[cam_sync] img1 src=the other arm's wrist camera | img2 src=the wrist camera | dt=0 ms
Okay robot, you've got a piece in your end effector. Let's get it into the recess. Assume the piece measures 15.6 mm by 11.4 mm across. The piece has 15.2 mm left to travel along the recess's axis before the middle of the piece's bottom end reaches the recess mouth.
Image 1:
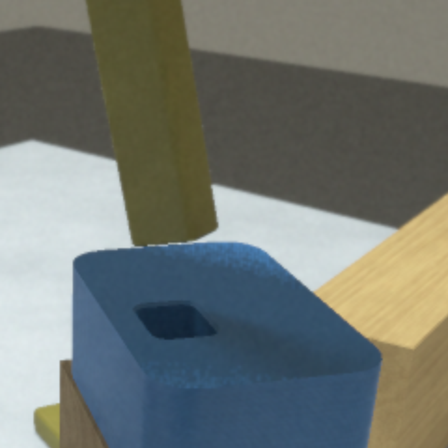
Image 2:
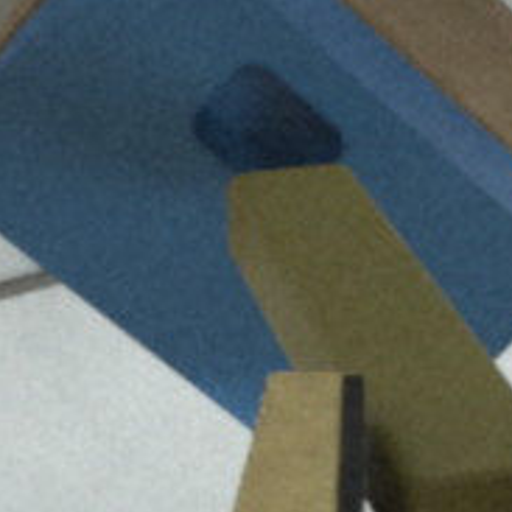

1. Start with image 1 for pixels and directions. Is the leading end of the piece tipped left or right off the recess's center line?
right
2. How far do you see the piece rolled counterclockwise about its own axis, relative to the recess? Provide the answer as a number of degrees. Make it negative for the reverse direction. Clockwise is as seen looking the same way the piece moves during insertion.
42.1
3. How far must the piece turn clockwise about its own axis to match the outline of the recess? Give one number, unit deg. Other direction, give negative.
42.1
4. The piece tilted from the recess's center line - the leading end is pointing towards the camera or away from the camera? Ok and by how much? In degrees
9.2 deg towards
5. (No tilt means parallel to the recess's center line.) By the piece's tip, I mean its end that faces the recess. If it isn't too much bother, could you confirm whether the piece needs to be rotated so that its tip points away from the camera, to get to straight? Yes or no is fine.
Yes
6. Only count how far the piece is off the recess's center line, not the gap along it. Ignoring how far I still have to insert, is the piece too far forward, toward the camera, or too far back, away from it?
It's too far back.
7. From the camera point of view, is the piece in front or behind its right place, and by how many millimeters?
Behind, 5.2 mm
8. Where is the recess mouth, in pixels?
[175, 318]
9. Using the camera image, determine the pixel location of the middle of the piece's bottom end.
[175, 238]
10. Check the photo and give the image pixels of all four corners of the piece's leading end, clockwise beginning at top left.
[132, 247], [158, 235], [218, 229], [194, 241]
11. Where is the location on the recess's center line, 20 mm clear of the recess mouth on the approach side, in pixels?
[181, 223]
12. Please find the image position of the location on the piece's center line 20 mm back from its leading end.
[157, 137]
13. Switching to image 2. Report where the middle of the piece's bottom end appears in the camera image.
[289, 210]
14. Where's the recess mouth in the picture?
[268, 137]
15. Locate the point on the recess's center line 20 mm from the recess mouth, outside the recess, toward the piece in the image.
[259, 192]
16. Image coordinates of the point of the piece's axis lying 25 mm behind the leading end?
[343, 294]
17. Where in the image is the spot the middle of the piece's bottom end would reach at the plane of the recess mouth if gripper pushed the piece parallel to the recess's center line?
[294, 168]
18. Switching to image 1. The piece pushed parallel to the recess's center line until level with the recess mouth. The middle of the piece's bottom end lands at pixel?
[171, 308]
